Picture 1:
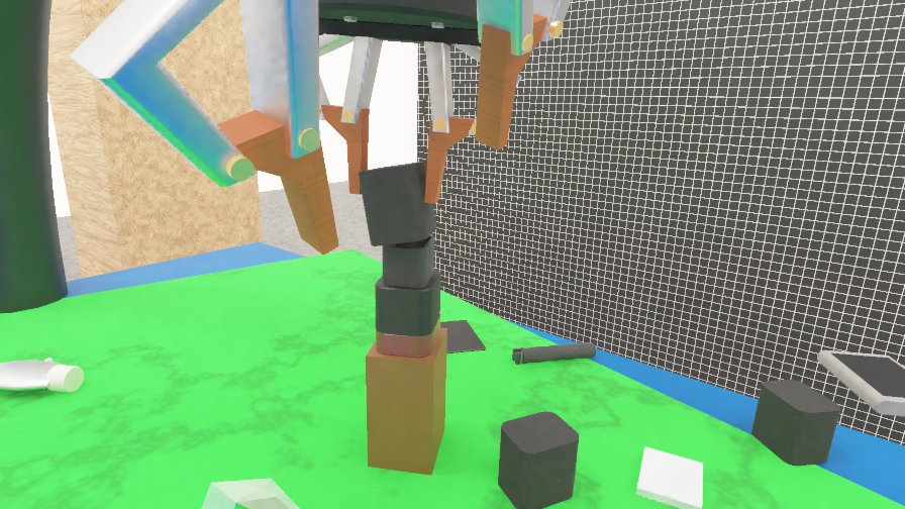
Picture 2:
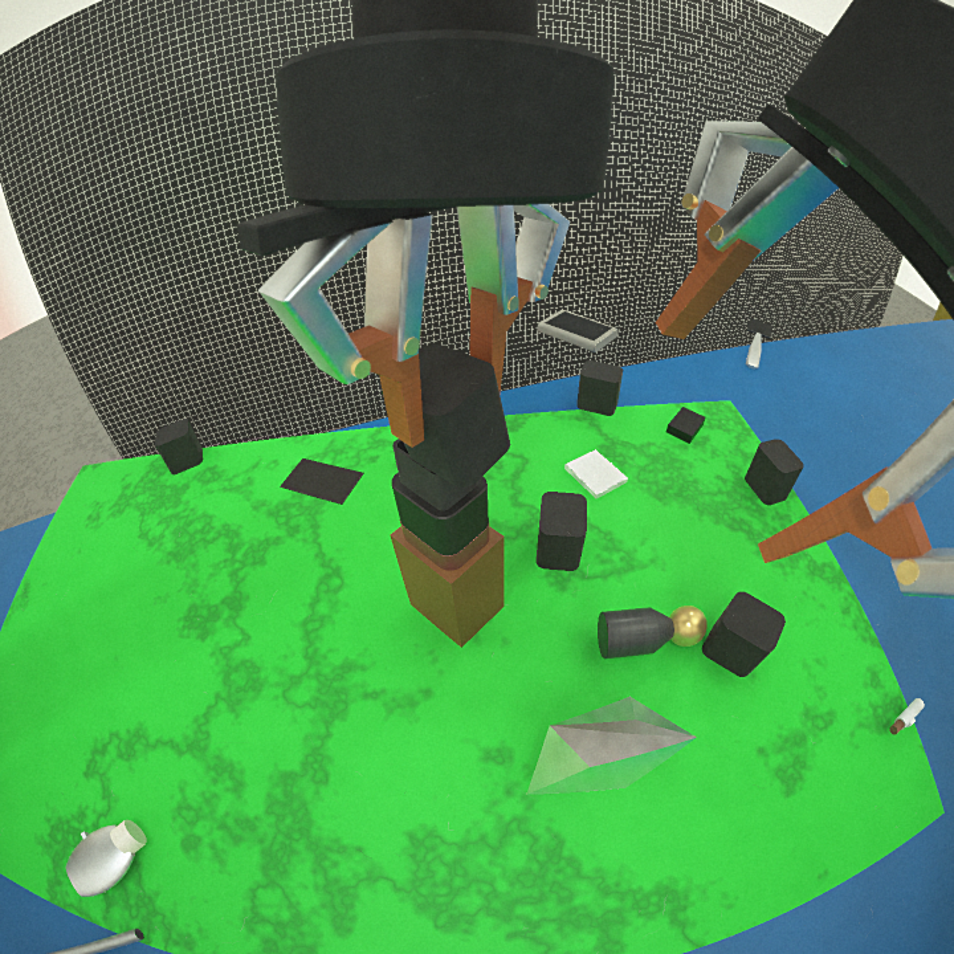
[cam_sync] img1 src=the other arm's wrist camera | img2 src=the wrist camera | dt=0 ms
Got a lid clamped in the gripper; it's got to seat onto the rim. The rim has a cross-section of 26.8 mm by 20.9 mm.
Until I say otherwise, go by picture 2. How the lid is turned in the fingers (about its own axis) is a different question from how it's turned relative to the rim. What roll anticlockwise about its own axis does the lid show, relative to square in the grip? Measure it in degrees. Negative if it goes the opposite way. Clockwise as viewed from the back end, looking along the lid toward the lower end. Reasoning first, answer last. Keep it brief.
Across its lower end, its midline runs from (433, 472) to (483, 425)
Square in the fingers, that would run from (433, 472) to (482, 425)
So it's rolled about 0°
Answer: 0
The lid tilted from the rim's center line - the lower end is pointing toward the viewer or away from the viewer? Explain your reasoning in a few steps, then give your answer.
If it were straight, the lid would be seen about 49° from end-on
It's seen about 45° from end-on
Its back end leans 49 - 45 = 4° toward the viewer, so its lower end points away from the viewer
Answer: Away
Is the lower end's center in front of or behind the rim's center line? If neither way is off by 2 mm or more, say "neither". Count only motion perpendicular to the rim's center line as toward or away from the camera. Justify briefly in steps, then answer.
Picture 2: lower end at (458, 448), rim at (433, 445)
Picture 1: lower end at (405, 237), rim at (409, 240)
Let g be the gap along the axis, d the offset away from picture 2's camera, and s the offset to the right in picture 2
s ≈ 8.9 mm
In picture 2 it looks -2.0 mm out along the axis: 0.76 g + 0.65 d - 0.02 s = -2.0
In picture 1 it looks -1.8 mm across the axis (right is positive): 0.81 d + 0.59 s = -1.8
Solving: g = 5.0 mm, d = -8.7 mm
Answer: In front
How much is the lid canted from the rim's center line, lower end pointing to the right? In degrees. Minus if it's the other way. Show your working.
Lower end at (458, 448)
30 mm back along its center line: (436, 382)
If it were straight, that would be at (452, 375)
The difference has a component of 16.4 px to the left
At about 3.27 px/mm, that's 16.4 / 3.27 = 5.0 mm
Its back end leans asin(5.0 / 30) = 10° that way, so its lower end points to the right
Answer: 10
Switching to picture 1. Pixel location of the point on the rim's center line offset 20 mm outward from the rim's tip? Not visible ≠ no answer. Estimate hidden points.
(409, 200)
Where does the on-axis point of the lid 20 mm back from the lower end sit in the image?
(398, 193)
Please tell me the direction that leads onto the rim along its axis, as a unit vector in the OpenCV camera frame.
[-0.02, 0.96, 0.27]
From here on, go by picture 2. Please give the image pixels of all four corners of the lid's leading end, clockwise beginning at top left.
(403, 453), (452, 410), (517, 442), (466, 493)
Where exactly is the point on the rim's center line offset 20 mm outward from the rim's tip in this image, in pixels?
(427, 401)
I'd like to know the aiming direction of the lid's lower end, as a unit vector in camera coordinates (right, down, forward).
[0.20, 0.63, 0.75]
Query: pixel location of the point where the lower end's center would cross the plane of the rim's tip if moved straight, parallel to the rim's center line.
(459, 458)
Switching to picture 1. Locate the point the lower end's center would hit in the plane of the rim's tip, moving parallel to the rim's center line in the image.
(405, 247)
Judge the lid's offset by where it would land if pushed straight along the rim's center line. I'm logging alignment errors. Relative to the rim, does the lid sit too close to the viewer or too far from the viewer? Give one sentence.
It sits too close to the viewer.
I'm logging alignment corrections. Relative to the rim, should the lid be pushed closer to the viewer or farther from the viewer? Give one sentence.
It should be pushed farther from the viewer.
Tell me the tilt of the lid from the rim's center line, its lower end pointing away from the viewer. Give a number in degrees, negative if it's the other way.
-5
